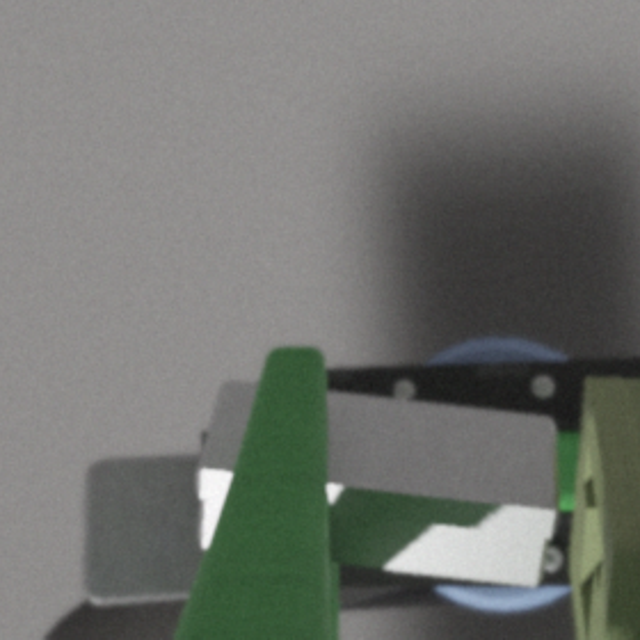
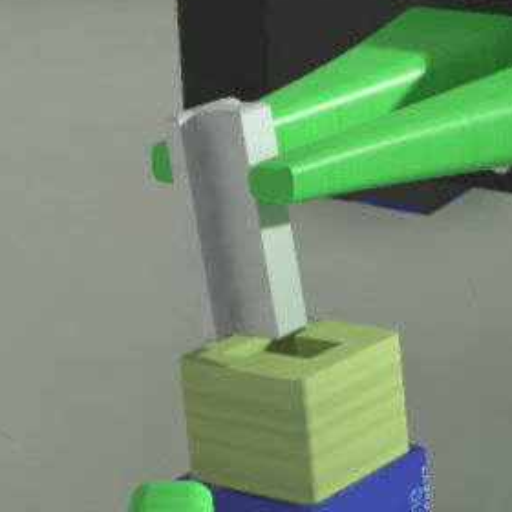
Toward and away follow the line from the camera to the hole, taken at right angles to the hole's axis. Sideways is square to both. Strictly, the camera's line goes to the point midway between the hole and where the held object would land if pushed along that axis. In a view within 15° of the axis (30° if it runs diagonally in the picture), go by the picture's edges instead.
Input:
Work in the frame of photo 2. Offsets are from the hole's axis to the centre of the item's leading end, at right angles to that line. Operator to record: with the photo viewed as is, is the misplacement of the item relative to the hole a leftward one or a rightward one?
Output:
Leftward
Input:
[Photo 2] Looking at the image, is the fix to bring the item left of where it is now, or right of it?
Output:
The fix is to bring it right.
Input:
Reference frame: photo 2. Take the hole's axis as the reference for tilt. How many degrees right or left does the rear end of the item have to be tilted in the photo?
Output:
4° right.
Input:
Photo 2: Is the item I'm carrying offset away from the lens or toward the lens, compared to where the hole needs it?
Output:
It's offset toward the lens.
